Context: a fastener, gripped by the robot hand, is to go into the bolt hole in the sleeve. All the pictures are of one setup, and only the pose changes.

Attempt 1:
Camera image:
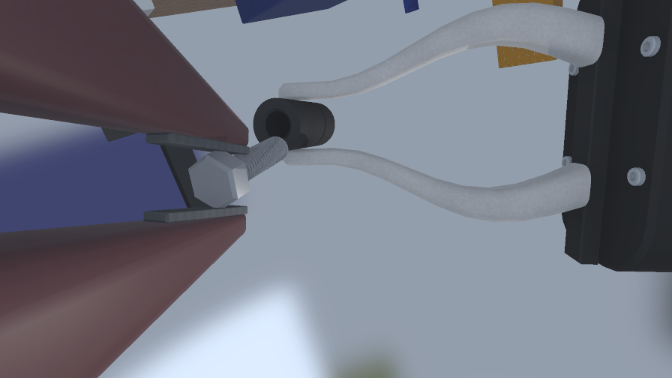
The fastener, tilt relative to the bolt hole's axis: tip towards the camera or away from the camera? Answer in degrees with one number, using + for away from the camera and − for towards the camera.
0
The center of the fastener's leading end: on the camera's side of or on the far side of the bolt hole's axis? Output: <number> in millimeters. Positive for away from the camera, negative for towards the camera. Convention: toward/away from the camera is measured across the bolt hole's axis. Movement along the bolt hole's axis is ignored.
0
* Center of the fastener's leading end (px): [277, 148]
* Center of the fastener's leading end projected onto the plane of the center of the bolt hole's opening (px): [279, 147]

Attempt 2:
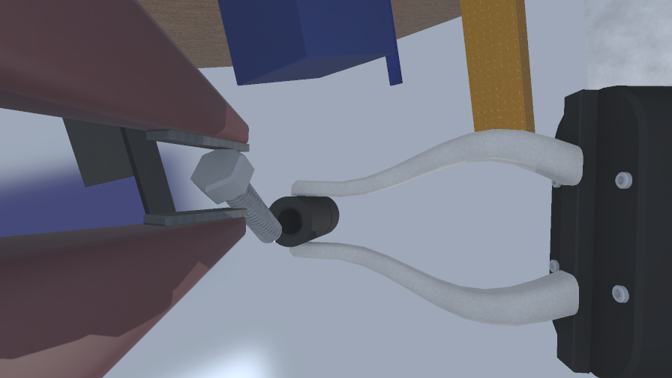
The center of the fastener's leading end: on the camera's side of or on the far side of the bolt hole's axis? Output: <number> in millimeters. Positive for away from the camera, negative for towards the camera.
2
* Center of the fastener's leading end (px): [270, 232]
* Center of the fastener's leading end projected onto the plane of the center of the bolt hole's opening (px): [283, 229]
